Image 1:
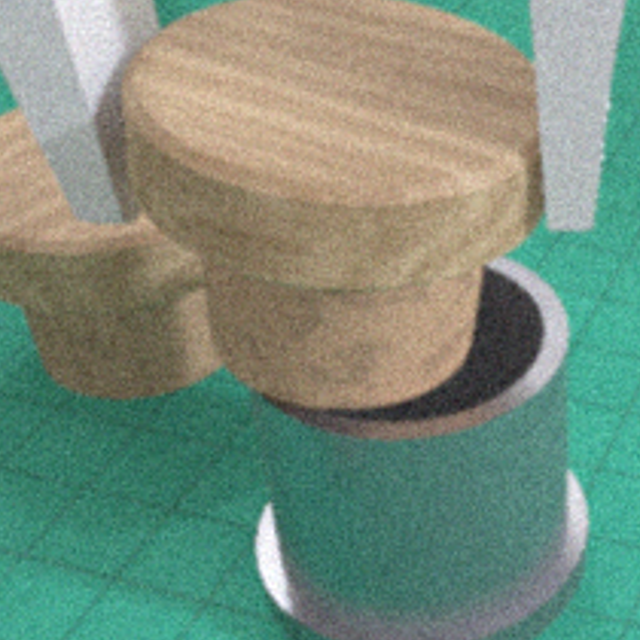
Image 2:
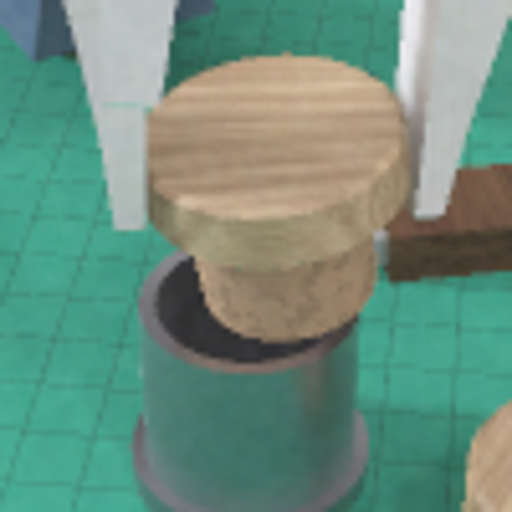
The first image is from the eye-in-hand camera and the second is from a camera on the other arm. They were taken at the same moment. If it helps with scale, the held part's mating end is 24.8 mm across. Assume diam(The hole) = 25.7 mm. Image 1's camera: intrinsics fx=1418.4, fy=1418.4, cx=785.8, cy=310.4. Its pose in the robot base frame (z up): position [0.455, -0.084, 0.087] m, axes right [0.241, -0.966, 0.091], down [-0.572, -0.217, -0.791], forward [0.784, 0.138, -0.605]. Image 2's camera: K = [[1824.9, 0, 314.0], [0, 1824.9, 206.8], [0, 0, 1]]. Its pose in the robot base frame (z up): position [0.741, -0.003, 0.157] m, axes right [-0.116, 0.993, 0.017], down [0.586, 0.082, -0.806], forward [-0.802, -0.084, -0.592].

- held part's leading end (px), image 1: (344, 326)
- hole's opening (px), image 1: (409, 332)
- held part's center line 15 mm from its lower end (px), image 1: (347, 191)
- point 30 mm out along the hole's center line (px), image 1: (383, 48)
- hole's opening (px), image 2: (249, 300)
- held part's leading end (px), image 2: (289, 282)
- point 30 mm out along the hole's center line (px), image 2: (248, 114)
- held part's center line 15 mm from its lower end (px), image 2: (278, 195)
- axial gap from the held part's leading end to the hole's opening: 0.15 cm
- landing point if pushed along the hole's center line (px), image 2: (289, 290)
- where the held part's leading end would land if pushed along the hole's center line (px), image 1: (345, 338)
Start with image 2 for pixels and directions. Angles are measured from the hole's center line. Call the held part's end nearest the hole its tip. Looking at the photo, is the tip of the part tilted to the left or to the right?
To the right.
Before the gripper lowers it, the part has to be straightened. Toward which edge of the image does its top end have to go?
Right
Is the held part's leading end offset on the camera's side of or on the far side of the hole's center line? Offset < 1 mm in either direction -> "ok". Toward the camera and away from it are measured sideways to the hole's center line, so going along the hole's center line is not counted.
far side
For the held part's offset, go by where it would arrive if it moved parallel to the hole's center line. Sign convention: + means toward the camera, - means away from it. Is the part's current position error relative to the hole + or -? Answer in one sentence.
The error is -.
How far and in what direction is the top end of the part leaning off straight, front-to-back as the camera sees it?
2° toward the camera
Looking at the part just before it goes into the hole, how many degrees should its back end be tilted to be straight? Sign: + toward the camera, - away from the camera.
-2°
